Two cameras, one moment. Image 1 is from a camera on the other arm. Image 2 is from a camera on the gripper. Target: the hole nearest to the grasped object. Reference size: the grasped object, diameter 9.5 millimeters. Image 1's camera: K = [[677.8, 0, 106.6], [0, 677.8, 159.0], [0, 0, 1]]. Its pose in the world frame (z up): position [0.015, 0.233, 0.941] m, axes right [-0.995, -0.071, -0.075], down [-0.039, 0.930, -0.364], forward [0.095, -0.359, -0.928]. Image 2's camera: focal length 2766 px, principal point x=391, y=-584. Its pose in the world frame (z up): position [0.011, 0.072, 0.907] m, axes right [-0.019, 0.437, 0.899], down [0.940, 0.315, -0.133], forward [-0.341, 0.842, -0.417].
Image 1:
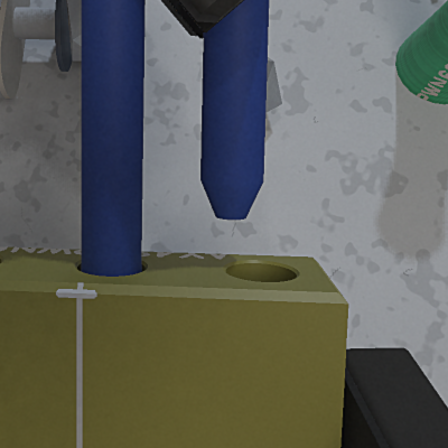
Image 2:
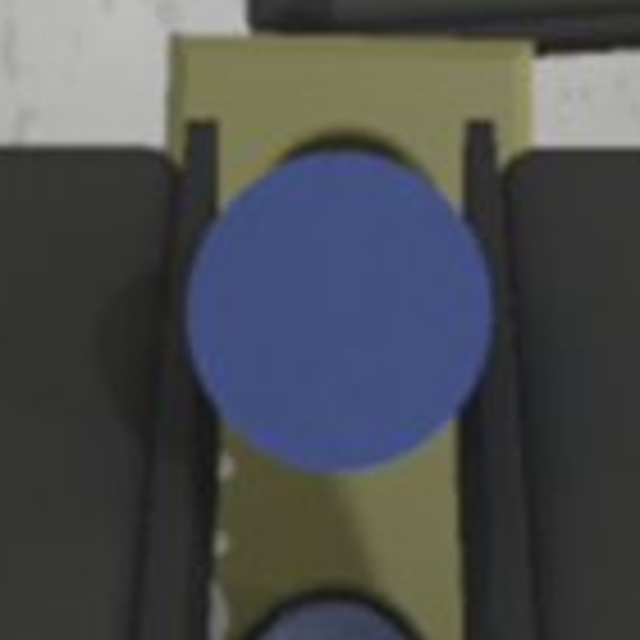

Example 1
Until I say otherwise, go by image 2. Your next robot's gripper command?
Swing the grasped object's rear end 2° to the right, pivoting on its leading end. Move the grasped object 4.7 mm toward the top of the picture. Then slide it straight in.
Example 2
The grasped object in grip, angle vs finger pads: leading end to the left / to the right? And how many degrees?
0°
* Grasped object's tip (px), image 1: x=230, y=217
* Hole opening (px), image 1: x=260, y=270
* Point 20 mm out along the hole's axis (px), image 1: x=265, y=140
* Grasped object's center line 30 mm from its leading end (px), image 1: x=235, y=17
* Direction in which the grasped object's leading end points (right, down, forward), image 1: [-0.01, 1.00, 0.10]
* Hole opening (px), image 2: x=342, y=234
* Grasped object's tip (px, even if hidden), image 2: x=339, y=325
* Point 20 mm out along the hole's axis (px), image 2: x=358, y=216
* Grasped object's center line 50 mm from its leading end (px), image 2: x=339, y=311
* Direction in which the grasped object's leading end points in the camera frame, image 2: [-0.02, 0.32, 0.95]
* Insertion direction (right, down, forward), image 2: [-0.05, 0.32, 0.95]
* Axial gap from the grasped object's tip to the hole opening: 8.1 mm
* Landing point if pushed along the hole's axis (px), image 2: x=333, y=327
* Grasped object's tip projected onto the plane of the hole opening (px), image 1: x=229, y=268
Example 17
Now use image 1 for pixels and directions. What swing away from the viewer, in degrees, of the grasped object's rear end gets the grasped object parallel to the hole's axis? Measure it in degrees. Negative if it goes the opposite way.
-2
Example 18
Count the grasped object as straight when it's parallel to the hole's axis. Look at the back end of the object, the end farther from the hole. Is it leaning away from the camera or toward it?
Away
